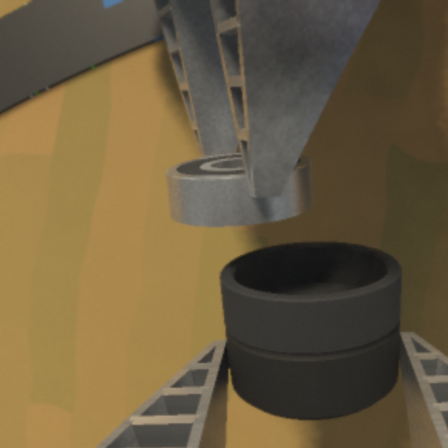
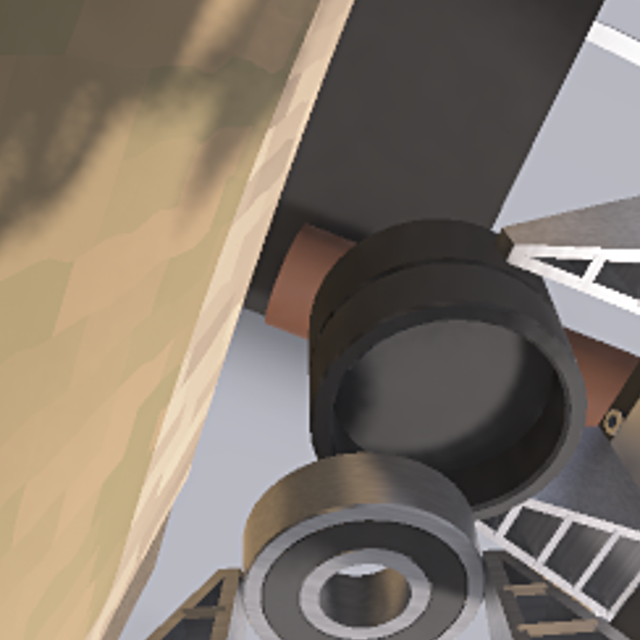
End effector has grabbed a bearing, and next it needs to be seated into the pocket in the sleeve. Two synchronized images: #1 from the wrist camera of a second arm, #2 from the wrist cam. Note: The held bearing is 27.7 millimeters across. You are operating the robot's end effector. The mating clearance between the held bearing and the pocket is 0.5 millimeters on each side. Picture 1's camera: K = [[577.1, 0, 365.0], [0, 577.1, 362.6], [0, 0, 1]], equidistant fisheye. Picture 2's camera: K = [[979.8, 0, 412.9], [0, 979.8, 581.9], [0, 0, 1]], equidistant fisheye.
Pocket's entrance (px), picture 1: (310,266)
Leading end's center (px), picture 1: (241,206)
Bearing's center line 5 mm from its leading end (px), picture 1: (239,181)
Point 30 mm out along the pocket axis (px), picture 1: (306,103)
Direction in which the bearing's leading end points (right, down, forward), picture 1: [-0.01, 0.87, 0.49]
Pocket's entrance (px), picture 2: (450,424)
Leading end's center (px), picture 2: (359,544)
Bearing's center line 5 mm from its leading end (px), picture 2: (362,574)
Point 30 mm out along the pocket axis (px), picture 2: (484,606)
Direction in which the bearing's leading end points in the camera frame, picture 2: [-0.11, -0.72, 0.69]
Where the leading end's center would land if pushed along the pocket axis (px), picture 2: (355,487)
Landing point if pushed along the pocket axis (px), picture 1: (244,257)
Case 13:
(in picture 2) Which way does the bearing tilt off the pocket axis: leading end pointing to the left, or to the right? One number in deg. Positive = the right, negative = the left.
-1.4
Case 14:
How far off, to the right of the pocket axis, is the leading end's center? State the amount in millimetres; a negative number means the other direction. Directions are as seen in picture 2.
-13
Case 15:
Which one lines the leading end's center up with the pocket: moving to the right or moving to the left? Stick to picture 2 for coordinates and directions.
Right
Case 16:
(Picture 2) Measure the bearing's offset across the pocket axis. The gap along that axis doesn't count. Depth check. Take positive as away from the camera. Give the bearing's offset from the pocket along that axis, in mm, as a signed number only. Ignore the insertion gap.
+8
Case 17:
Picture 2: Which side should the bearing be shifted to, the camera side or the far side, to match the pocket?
The camera side, 8 mm.
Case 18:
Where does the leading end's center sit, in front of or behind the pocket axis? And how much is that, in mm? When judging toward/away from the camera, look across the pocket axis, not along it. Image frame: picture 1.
Behind, 8 mm
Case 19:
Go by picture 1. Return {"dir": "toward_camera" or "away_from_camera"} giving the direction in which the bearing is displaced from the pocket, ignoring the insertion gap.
{"dir": "away_from_camera"}
